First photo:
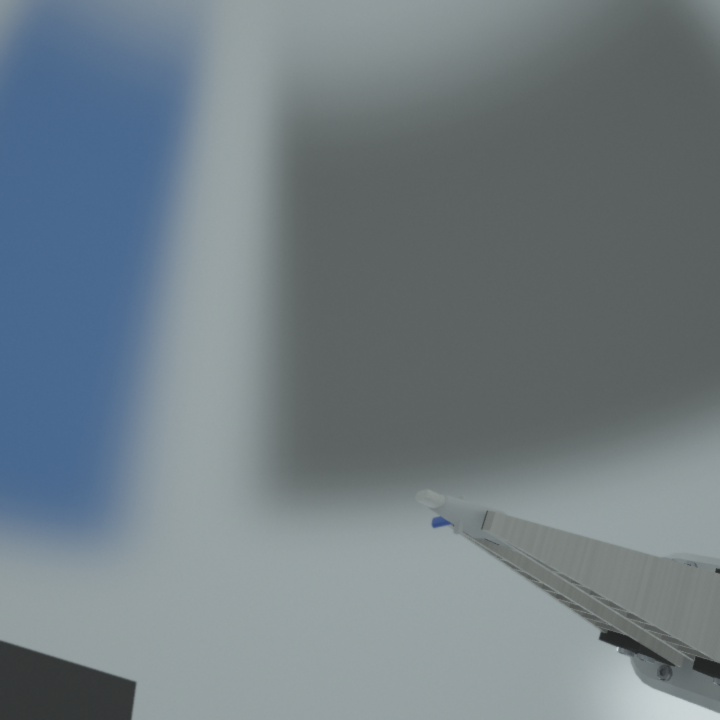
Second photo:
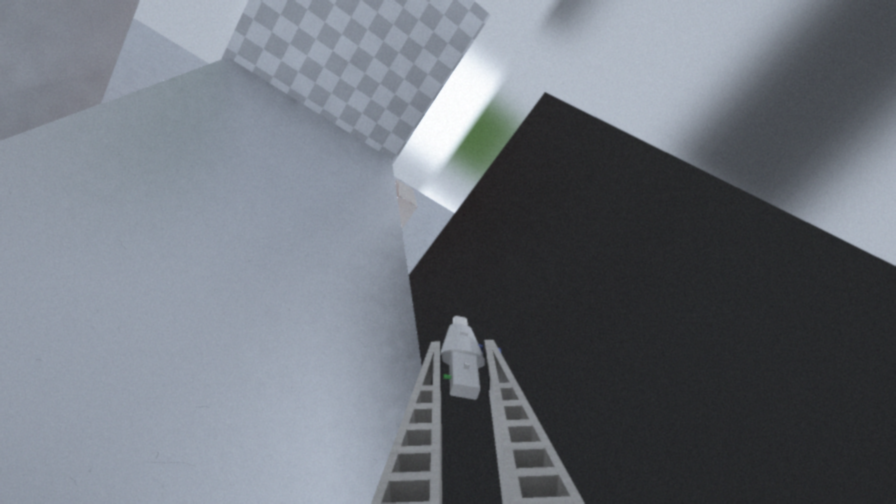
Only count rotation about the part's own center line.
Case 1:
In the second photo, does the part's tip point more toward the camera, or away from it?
Away
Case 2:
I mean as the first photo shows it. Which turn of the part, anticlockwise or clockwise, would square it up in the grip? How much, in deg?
Clockwise, 15 deg
